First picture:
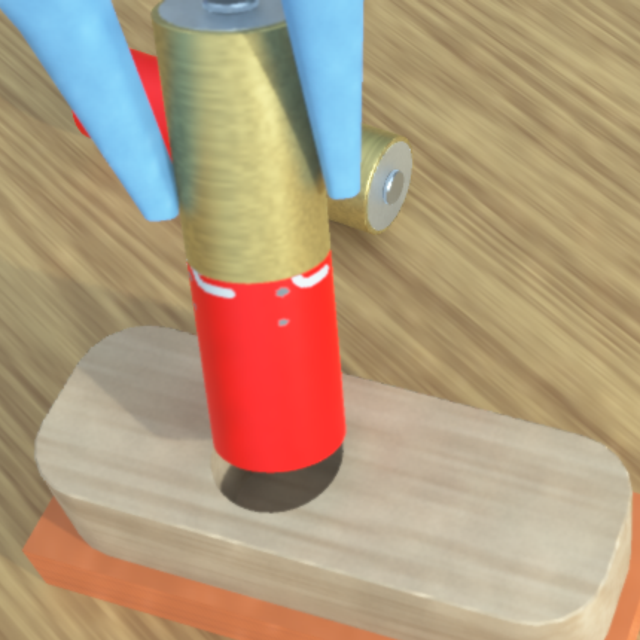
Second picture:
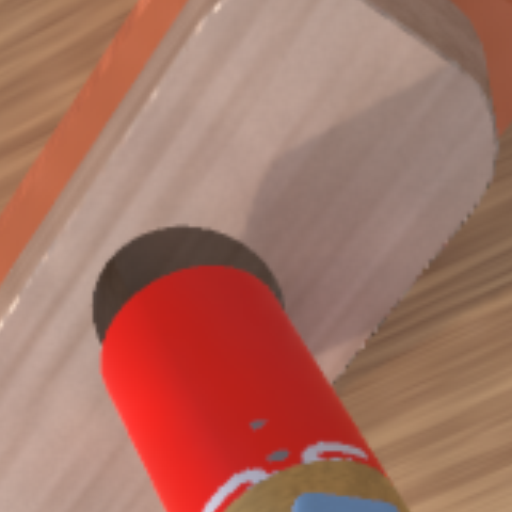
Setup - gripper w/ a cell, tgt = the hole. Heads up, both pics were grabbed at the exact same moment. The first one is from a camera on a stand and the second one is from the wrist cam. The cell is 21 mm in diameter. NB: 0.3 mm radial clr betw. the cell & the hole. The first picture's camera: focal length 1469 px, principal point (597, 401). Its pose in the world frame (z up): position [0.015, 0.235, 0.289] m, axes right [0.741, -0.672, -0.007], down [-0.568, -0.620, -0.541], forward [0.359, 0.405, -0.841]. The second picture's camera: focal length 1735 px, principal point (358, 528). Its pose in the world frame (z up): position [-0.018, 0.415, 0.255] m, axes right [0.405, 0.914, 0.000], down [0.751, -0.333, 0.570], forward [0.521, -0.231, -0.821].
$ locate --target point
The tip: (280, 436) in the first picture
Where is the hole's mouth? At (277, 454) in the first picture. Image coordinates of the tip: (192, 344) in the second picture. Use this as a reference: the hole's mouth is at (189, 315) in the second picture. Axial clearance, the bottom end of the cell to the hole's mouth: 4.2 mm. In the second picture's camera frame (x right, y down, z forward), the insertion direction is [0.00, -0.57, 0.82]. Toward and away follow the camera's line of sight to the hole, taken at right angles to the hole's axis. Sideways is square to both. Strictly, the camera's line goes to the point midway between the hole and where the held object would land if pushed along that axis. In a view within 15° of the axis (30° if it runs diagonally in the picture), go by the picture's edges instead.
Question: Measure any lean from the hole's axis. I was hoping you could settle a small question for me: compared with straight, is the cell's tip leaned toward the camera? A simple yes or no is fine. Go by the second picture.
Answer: Yes
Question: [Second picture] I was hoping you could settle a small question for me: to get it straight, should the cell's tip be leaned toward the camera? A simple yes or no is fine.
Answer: No
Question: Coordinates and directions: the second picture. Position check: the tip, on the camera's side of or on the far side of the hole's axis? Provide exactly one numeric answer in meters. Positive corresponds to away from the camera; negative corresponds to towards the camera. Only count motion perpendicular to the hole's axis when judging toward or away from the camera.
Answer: 0.0013
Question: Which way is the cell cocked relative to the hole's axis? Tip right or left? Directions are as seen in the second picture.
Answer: left
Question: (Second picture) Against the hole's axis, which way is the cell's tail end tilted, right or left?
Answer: right
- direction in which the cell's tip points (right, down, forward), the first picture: [-0.02, 0.84, 0.54]
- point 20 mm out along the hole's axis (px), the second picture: (173, 407)
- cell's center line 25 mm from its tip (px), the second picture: (272, 489)
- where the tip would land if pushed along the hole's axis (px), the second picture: (195, 326)
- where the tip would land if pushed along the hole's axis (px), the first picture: (285, 449)
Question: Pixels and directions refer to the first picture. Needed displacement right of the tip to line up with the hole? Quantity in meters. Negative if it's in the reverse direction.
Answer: -0.0015
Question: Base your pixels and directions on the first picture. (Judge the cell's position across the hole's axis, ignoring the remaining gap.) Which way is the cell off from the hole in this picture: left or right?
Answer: right
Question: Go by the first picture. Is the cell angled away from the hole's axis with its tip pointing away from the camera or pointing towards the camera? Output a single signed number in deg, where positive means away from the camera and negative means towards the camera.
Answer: -22
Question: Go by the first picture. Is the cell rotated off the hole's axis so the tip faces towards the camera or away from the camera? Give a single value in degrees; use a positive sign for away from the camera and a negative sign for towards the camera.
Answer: -22
